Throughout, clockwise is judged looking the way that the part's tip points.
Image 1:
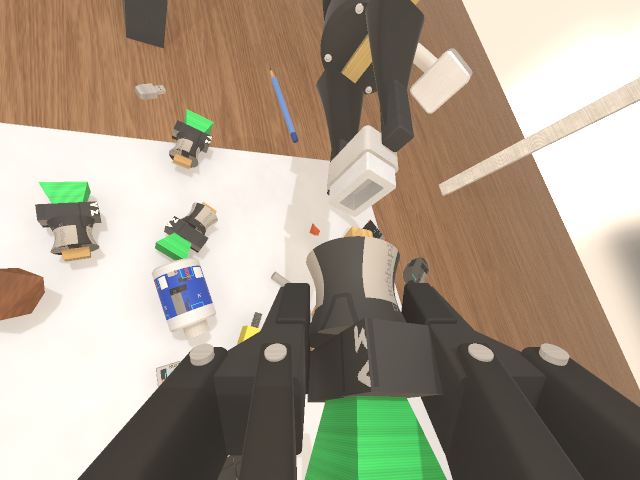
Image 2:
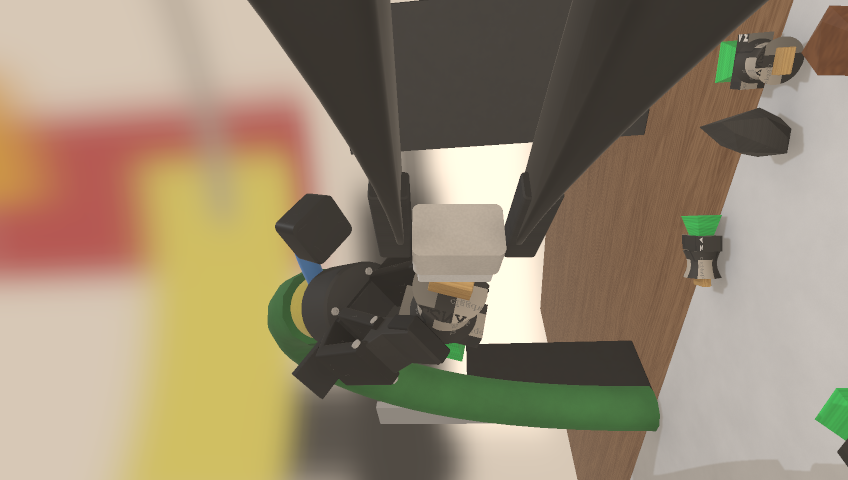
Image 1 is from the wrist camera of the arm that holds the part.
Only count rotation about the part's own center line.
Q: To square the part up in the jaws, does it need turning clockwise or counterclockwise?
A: Counterclockwise

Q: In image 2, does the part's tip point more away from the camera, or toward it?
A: Toward
